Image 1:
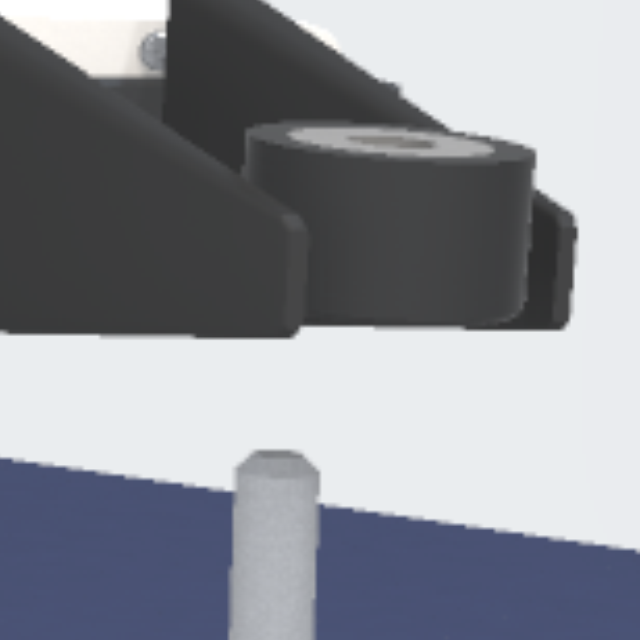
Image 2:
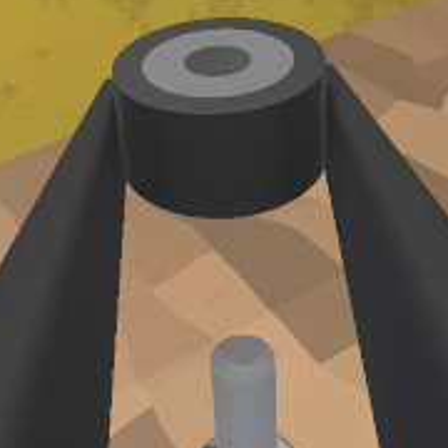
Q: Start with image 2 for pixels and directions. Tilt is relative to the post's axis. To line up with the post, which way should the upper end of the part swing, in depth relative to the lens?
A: Toward the lens
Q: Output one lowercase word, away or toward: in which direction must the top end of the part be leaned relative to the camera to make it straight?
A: toward
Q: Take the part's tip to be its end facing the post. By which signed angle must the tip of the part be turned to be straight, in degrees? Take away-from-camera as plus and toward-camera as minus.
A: +2°
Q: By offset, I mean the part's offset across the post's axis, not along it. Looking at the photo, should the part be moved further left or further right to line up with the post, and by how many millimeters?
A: Further right, 1 mm
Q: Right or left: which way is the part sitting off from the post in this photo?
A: left
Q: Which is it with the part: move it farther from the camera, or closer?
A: Move it closer to the camera, 19 mm.
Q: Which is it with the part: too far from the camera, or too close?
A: Too far from the camera, 19 mm.
